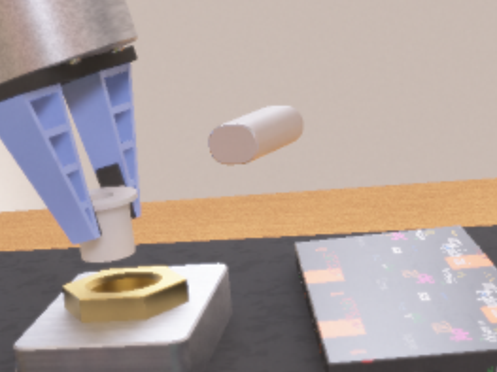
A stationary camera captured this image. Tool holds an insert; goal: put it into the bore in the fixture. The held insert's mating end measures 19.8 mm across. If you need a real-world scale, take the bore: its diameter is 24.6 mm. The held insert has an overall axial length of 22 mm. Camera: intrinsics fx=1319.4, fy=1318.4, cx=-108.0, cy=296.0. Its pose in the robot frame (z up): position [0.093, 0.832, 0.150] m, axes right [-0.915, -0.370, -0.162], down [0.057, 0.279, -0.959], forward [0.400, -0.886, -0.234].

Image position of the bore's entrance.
(123, 281)

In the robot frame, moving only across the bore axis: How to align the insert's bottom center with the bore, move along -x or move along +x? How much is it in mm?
-x, 5 mm

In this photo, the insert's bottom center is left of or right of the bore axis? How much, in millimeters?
Left, 4 mm

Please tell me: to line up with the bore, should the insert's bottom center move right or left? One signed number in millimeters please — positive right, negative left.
4

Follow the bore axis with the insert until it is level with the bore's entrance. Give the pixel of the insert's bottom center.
(111, 279)

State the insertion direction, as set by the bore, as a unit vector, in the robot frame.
[0.00, 0.00, -1.00]

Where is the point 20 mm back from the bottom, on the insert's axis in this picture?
(100, 201)

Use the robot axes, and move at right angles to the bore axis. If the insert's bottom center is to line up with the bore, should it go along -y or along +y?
+y

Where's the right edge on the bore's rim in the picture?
(157, 277)

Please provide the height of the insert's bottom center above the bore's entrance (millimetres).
10 mm

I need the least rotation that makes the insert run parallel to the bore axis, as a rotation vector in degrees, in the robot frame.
[3, 0, 0]

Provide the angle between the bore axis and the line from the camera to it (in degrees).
76°

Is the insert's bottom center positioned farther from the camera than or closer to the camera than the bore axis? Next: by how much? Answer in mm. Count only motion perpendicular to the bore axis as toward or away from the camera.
Hard to tell from this view: somewhere between 4 mm closer and 8 mm farther. A closer look or another angle would help.

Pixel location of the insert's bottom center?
(108, 253)

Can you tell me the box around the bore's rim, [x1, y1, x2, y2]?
[90, 272, 157, 291]

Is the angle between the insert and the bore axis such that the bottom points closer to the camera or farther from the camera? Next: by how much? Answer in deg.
Farther, 3°

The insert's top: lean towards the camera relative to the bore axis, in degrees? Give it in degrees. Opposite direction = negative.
3

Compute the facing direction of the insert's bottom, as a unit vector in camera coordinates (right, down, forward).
[0.19, 0.94, 0.27]
